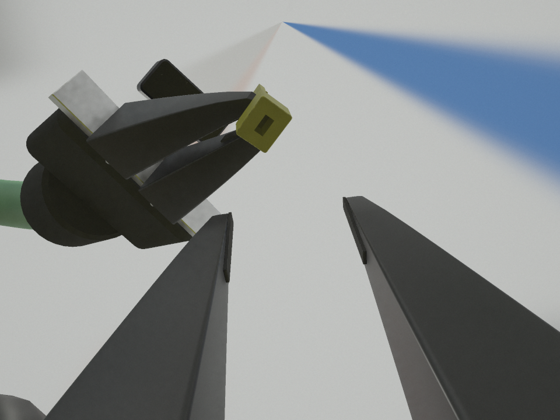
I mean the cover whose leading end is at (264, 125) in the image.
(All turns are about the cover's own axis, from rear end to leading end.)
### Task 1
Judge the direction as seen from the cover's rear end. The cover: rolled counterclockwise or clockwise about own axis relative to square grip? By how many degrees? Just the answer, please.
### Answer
clockwise, 17 degrees
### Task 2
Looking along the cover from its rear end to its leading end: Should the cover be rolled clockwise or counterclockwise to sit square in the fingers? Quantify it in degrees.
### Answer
counterclockwise, 17 degrees
